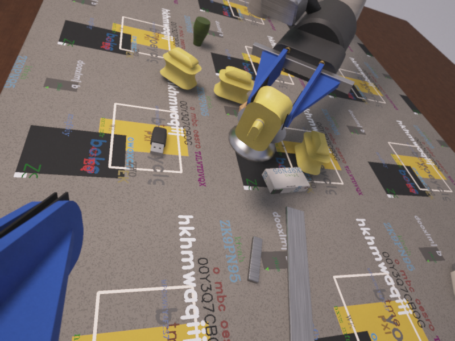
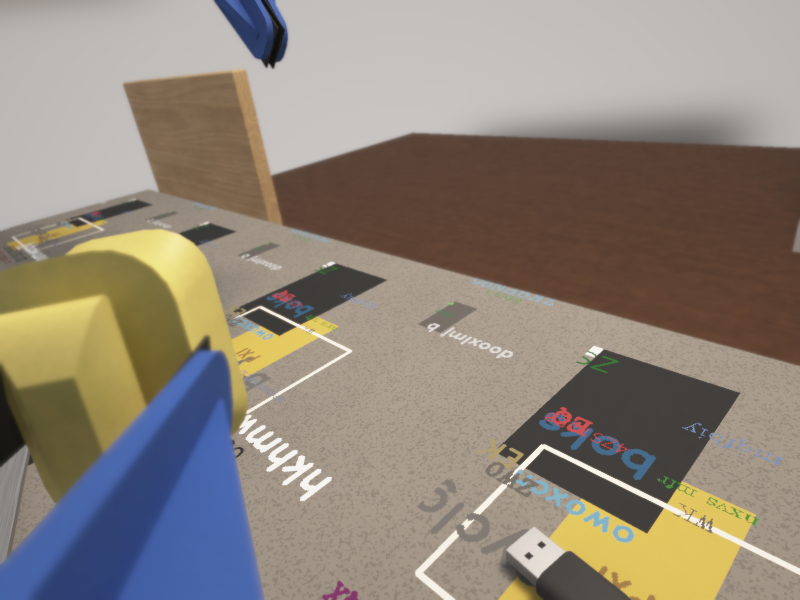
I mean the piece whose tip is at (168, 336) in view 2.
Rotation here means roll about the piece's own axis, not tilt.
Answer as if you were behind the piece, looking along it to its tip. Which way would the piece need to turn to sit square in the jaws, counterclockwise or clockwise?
Clockwise
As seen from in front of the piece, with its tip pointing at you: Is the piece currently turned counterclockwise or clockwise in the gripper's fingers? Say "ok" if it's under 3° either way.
Clockwise
